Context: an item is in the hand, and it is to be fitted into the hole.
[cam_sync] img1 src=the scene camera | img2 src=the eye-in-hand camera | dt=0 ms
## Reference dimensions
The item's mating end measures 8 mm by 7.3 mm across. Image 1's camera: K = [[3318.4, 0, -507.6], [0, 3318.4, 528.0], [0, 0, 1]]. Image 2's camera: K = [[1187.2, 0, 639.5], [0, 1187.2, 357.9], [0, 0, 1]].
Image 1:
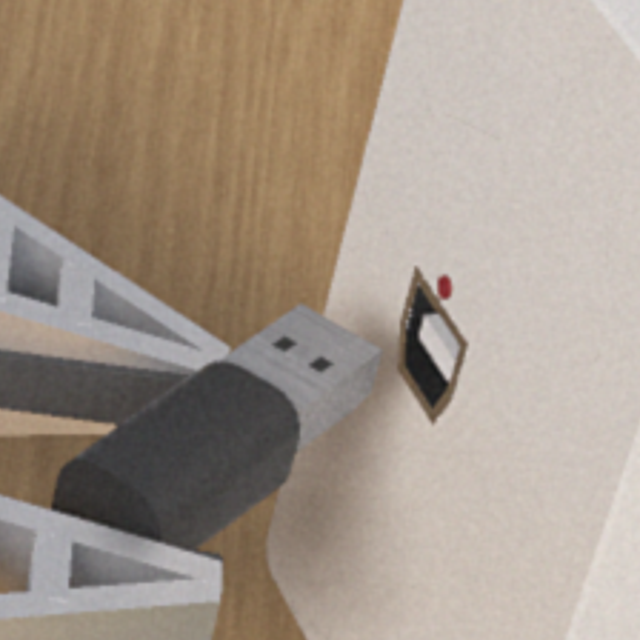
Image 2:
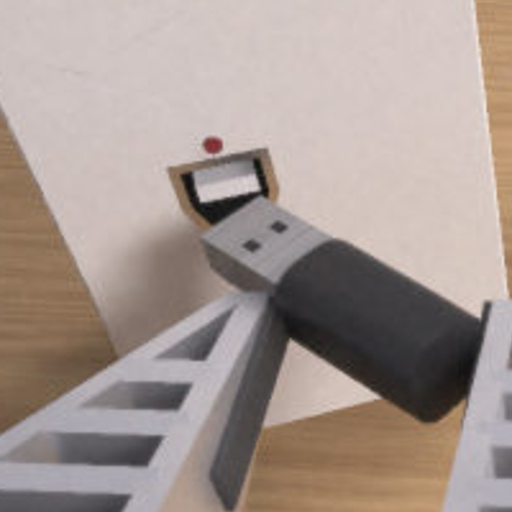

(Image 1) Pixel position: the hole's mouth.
(428, 351)
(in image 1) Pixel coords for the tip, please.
(333, 360)
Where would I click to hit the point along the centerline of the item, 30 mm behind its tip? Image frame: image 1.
(109, 522)
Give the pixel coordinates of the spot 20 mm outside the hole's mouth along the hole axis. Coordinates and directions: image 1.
(199, 375)
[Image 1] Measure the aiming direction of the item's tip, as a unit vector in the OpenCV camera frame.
[0.71, -0.44, 0.54]
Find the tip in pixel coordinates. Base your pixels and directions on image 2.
(237, 241)
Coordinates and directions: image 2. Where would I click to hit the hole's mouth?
(229, 193)
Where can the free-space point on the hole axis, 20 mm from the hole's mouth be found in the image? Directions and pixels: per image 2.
(253, 316)
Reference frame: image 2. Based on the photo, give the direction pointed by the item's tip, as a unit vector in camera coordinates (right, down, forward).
[-0.80, -0.44, 0.41]
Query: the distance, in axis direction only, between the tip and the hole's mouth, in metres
0.008 m
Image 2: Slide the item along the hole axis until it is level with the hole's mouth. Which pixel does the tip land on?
(228, 192)
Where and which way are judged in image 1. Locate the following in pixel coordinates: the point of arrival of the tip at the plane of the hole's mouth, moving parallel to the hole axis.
(428, 350)
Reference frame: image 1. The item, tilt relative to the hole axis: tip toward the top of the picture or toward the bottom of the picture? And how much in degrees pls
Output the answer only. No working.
up, 20.6°
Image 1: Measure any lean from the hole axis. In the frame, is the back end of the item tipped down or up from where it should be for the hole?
down
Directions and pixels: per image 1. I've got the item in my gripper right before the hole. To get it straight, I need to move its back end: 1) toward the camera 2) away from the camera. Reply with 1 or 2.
2
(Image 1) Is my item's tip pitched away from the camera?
Yes.
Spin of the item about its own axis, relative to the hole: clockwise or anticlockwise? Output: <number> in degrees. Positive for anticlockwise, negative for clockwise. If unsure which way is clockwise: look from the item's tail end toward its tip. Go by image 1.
0.0
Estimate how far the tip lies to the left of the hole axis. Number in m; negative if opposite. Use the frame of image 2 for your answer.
0.000
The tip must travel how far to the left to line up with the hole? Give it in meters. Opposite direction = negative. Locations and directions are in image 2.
0.000
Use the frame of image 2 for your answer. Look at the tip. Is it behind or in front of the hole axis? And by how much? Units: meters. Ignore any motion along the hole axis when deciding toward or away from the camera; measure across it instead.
0.000 m
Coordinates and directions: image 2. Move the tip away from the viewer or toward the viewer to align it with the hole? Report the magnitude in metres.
0.000 m
